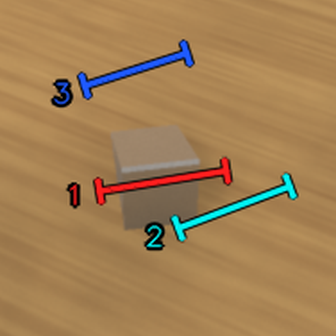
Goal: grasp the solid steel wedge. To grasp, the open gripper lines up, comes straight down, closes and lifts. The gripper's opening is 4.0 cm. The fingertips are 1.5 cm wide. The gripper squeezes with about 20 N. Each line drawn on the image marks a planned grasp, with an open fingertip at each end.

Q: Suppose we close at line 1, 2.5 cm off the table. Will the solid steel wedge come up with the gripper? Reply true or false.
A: true
